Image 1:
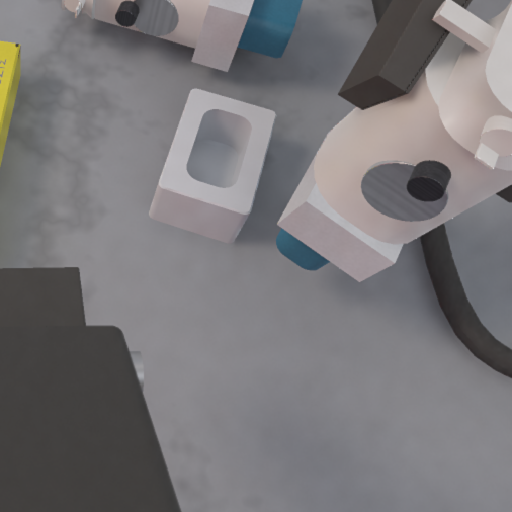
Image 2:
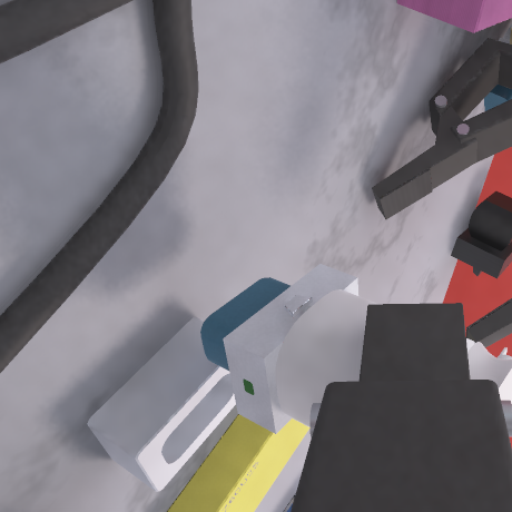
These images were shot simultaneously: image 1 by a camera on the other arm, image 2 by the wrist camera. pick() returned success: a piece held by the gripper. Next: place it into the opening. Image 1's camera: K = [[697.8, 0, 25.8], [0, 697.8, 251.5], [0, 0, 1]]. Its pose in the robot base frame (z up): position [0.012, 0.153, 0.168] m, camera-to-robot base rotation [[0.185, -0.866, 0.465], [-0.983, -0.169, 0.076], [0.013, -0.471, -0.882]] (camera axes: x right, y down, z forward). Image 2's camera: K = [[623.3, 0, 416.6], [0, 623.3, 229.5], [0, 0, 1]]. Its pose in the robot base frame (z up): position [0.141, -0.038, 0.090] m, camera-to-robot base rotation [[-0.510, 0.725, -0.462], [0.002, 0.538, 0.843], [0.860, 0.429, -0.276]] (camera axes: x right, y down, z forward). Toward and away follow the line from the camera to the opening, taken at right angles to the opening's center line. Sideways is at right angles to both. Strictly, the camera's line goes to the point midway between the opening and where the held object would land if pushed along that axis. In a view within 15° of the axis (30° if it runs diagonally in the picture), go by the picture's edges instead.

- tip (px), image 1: (309,227)
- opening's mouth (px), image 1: (219,147)
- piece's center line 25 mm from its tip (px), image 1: (378,178)
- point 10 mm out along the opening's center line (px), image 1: (230,123)
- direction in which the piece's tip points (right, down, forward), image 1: [-0.22, 0.39, 0.90]
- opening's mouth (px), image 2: (200,417)
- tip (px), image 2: (239,316)
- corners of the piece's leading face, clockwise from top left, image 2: (198,323), (268,272), (274,310), (207,363)
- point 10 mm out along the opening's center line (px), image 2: (231,438)
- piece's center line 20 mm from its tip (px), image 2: (304,346)
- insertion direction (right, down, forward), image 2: [-0.86, -0.43, 0.28]
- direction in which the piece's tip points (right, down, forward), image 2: [-0.86, -0.27, 0.43]
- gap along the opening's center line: 1.8 mm
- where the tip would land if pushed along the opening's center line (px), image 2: (233,313)
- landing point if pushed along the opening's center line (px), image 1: (307,231)

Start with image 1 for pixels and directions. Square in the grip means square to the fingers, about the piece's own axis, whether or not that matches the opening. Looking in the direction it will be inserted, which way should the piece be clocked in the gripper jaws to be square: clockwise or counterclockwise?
Counterclockwise

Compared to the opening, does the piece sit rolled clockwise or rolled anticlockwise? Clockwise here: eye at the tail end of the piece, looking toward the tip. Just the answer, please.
clockwise

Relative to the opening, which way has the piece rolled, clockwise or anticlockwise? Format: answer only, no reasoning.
clockwise

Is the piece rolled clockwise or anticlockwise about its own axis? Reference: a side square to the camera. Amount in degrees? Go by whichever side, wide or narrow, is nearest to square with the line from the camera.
20° anticlockwise

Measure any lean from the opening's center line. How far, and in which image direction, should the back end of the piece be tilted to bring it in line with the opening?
12° to the left

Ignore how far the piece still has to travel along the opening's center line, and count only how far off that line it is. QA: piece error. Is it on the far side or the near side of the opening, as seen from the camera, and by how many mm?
Near side, 11.6 mm

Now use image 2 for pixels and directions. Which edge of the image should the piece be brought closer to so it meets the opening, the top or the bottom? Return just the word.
bottom

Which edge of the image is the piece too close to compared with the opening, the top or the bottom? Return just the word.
top
